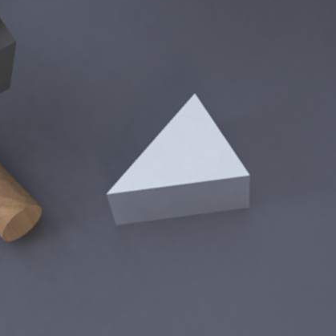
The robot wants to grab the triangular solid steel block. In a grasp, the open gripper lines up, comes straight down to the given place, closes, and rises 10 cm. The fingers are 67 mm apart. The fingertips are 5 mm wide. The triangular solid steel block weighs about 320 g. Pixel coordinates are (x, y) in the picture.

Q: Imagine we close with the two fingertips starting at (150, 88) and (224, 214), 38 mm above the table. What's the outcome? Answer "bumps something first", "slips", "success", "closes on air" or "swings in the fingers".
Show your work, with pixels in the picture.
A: Way in: clear.
Between the pads: nothing. They close 5 mm short of it.
Answer: closes on air
